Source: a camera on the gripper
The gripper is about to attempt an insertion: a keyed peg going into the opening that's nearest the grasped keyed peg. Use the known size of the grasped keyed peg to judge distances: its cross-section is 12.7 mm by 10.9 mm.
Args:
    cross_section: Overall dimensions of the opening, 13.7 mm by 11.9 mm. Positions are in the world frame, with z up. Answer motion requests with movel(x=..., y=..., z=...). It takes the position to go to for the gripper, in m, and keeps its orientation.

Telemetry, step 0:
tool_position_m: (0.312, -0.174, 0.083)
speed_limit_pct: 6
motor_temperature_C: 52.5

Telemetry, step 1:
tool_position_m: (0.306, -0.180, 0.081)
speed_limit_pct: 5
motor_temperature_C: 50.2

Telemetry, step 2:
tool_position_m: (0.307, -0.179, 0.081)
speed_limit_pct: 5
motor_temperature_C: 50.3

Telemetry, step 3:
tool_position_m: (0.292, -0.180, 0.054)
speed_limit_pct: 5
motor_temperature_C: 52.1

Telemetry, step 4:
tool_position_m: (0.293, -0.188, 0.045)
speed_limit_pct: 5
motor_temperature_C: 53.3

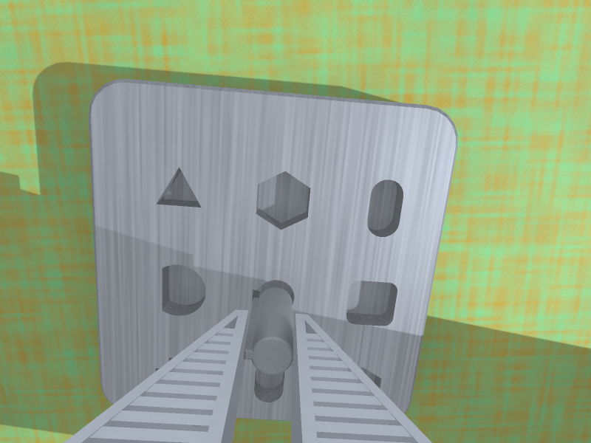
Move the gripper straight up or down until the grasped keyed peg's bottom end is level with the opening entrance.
movel(x=0.293, y=-0.188, z=0.041)
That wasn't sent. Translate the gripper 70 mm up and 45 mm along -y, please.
movel(x=0.293, y=-0.233, z=0.115)
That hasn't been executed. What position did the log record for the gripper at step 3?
(0.292, -0.180, 0.054)
